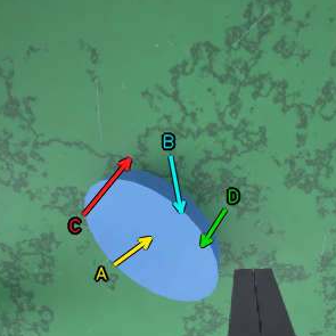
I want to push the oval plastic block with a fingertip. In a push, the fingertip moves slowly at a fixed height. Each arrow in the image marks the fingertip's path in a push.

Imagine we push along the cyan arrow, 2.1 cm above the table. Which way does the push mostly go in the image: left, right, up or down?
down

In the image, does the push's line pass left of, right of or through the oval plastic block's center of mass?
Right of it

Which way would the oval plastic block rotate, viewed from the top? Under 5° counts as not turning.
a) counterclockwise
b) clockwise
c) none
b
